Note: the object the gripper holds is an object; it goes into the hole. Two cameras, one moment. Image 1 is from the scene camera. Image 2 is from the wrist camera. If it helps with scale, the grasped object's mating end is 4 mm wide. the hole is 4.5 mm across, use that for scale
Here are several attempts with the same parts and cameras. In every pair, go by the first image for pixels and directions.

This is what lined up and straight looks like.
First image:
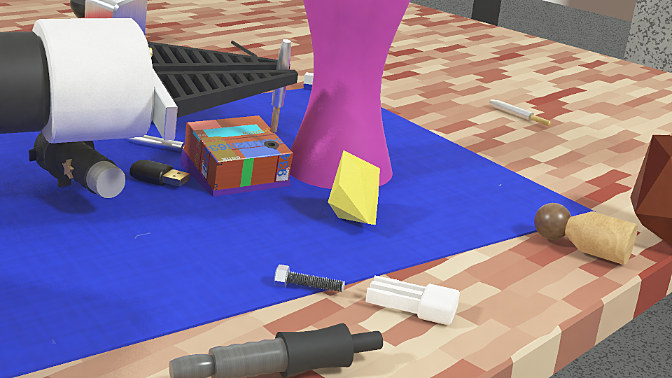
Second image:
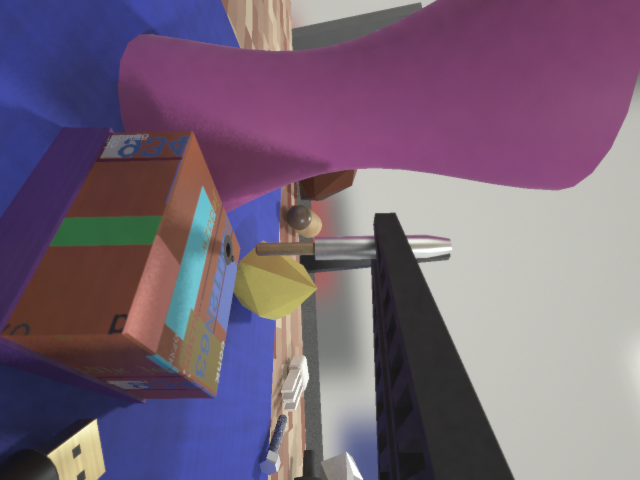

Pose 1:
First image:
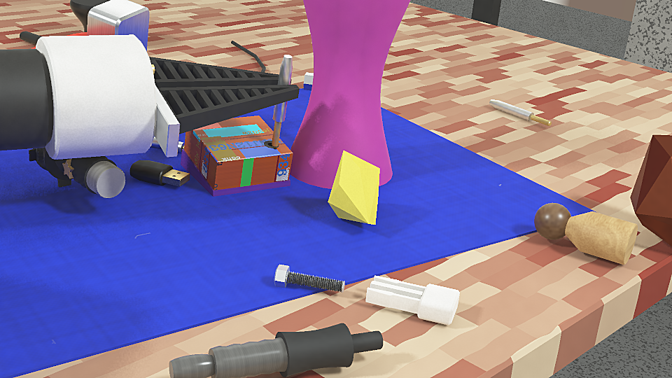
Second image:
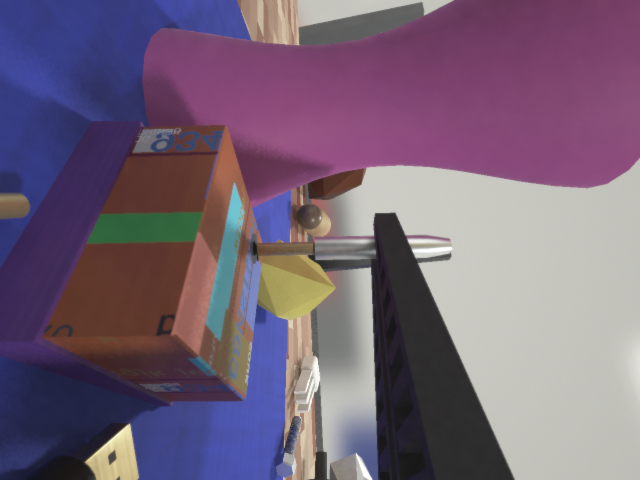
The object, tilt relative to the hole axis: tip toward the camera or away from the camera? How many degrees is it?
0°

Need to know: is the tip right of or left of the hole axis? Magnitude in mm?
right, 2.0 mm

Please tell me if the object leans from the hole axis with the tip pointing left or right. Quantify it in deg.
0°
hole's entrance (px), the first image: (271, 144)
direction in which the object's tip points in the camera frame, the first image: [-0.16, 0.85, 0.50]
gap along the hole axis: 0.2 mm

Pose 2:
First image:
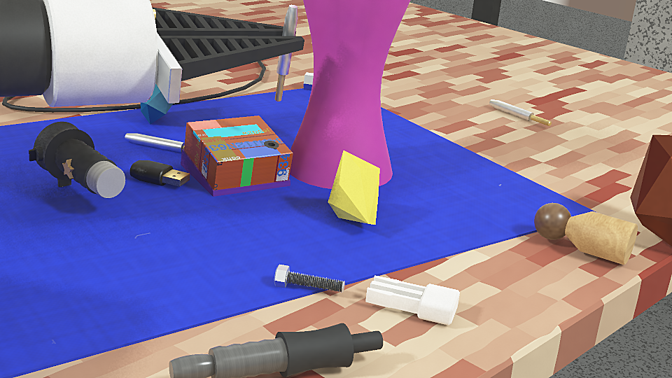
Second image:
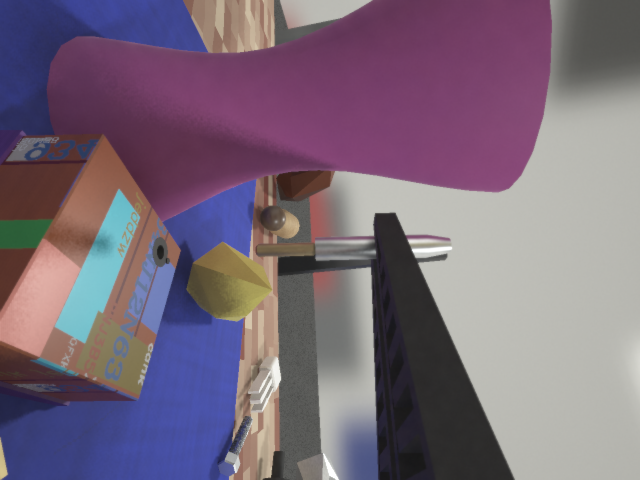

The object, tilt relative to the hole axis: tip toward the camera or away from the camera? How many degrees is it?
0°

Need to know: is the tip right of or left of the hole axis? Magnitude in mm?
0.0 mm

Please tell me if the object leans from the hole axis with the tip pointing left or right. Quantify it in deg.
left, 1°
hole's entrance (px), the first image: (271, 144)
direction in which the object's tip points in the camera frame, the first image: [-0.18, 0.85, 0.50]
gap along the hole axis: 29.5 mm

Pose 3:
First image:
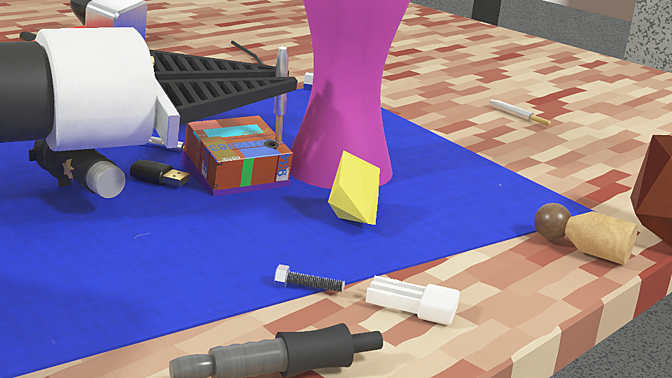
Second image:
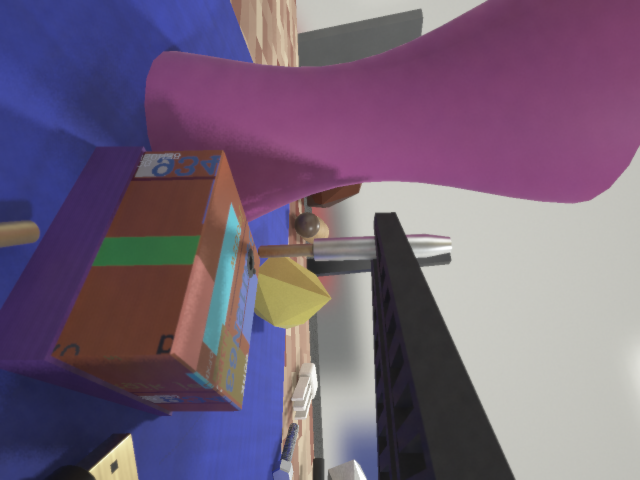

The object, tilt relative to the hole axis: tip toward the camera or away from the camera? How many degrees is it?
toward, 4°

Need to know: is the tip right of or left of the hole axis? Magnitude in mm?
right, 3.8 mm

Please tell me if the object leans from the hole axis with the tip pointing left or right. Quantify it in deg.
right, 5°
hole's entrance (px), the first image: (271, 144)
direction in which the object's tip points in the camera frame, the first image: [-0.07, 0.89, 0.45]
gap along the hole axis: 2.2 mm

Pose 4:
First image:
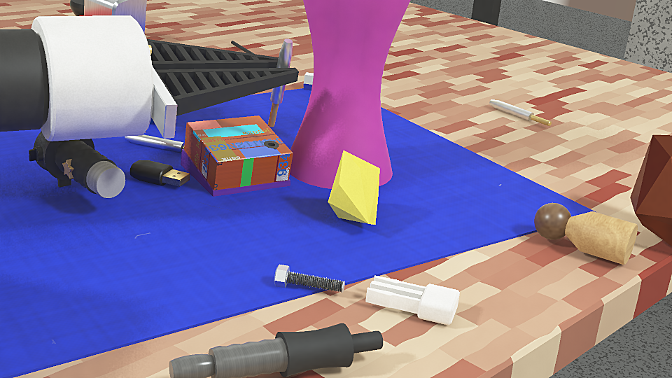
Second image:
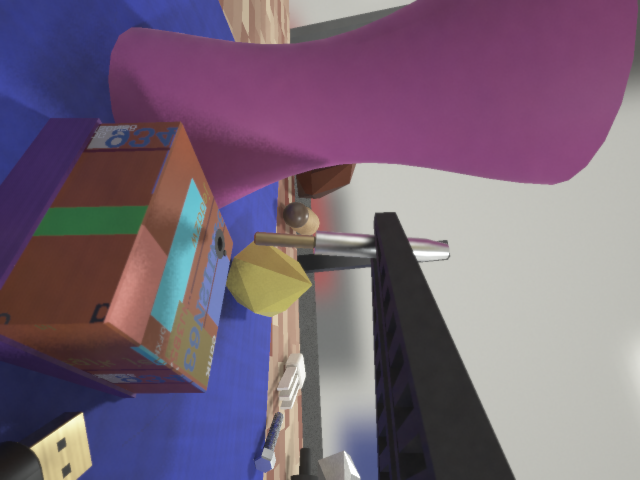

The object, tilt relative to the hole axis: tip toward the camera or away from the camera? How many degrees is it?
away, 7°

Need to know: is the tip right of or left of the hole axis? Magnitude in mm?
left, 1.9 mm

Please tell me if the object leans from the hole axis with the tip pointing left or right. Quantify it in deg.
left, 3°
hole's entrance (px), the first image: (271, 144)
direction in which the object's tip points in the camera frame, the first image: [-0.21, 0.77, 0.60]
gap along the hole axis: 11.2 mm
